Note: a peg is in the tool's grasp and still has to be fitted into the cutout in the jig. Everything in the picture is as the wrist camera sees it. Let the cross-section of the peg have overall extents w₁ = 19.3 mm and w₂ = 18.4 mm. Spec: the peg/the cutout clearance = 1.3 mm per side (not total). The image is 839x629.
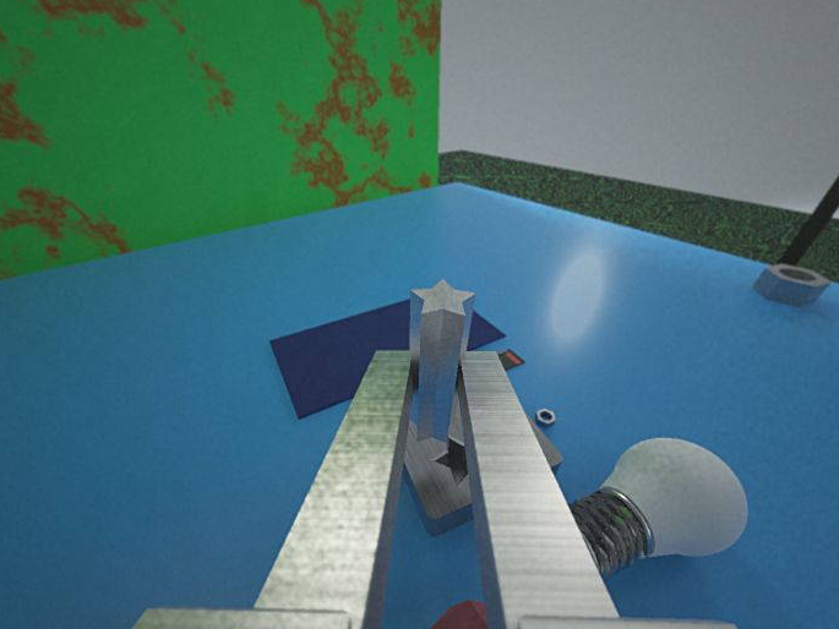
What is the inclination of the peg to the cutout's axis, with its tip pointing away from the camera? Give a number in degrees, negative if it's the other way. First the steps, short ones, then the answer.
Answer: Tip at (431, 425)
50 mm back along its center line: (439, 333)
If it were straight, that would be at (433, 327)
The difference has a component of 5.6 px towards the camera
At about 1.85 px/mm, that's 5.6 / 1.85 = 3.0 mm
Its top leans asin(3.0 / 50) = 3° that way, so its tip points away from the camera
So: 3

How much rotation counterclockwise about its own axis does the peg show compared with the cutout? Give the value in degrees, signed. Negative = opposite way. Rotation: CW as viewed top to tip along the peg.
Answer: -25

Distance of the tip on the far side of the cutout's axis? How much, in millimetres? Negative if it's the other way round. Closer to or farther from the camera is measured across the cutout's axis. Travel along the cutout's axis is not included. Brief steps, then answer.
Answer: Tip at (431, 425), cutout at (461, 457)
Gap along the axis ≈ 25.0 mm
Pushed straight in, it lands at (431, 459)
Its miss has a component of 4.7 px towards the camera
Scale that way ≈ 1.89 px/mm
Offset = 4.7 / 1.89 = 2.5 mm
So: -2.5

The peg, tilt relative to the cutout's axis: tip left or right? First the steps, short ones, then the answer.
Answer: Tip at (431, 425)
50 mm back along its center line: (439, 333)
If it were straight, that would be at (433, 327)
The difference has a component of 7.5 px right
At about 3.14 px/mm, that's 7.5 / 3.14 = 2.4 mm
Its top leans asin(2.4 / 50) = 3° that way, so its tip points left
So: left

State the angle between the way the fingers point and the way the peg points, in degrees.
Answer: 68

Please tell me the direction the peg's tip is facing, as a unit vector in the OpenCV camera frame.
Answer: [-0.04, 0.73, 0.68]
